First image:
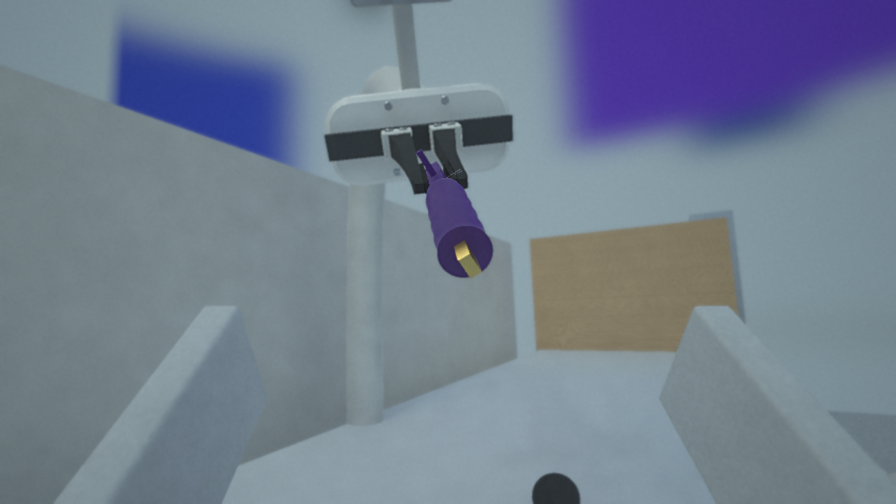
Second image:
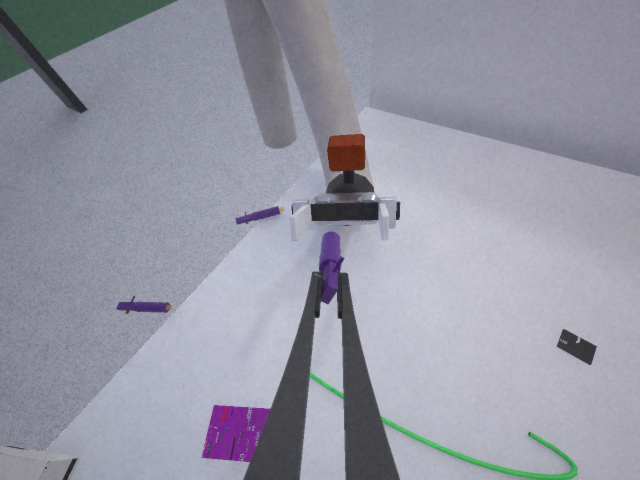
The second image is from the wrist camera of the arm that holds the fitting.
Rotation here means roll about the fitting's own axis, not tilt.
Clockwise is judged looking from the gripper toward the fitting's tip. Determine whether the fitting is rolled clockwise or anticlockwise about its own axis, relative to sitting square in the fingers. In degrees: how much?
27° clockwise
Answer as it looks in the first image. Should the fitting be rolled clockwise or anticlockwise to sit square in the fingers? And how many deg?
27° clockwise
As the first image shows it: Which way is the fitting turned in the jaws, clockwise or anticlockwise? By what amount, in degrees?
27° anticlockwise
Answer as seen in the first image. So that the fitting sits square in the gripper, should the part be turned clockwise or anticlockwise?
clockwise
